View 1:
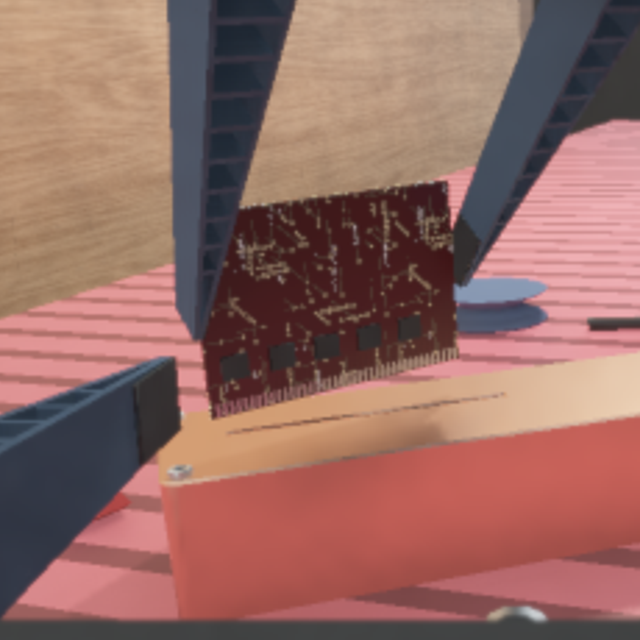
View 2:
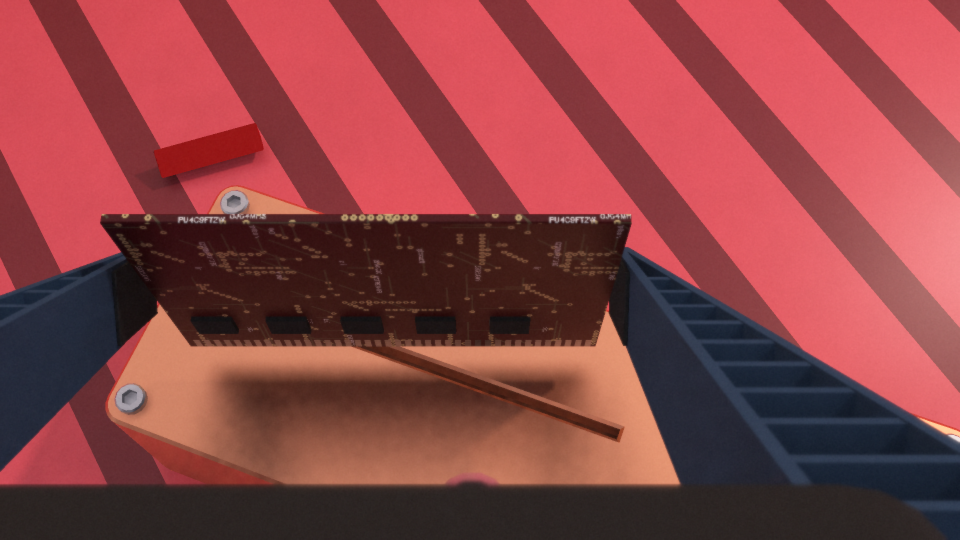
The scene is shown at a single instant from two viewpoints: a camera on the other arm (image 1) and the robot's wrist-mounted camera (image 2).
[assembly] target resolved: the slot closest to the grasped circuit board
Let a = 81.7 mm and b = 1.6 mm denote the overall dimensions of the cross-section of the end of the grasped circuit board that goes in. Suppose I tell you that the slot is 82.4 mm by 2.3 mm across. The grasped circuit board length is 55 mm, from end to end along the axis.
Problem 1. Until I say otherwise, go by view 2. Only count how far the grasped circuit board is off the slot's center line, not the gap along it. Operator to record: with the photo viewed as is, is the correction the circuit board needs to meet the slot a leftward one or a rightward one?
Rightward

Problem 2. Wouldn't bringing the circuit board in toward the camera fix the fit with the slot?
Yes

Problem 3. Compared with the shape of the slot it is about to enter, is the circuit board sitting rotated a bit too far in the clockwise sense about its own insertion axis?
No

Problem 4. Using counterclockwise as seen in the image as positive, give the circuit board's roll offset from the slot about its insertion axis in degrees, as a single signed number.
20.5

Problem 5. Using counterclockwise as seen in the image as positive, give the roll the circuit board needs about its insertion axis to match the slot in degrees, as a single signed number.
-20.5
